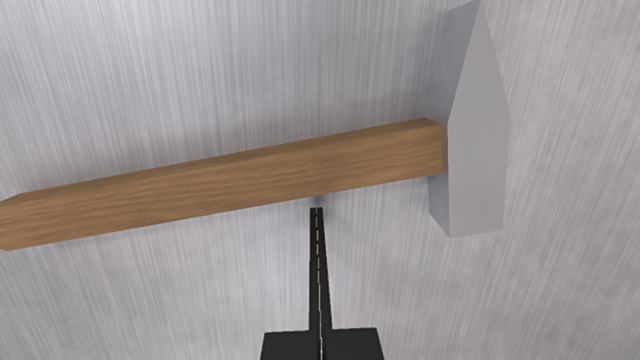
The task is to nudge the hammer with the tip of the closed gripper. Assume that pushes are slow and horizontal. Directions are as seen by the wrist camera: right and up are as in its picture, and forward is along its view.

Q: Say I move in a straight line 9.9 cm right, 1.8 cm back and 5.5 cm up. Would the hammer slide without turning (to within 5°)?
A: No.
